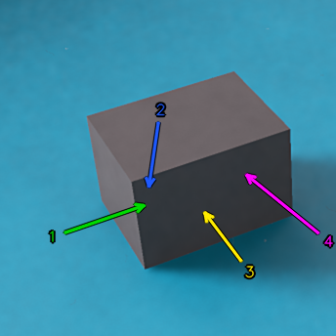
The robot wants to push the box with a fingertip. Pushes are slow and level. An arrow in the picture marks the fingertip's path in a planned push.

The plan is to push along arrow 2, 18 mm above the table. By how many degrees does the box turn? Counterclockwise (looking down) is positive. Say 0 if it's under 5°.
37
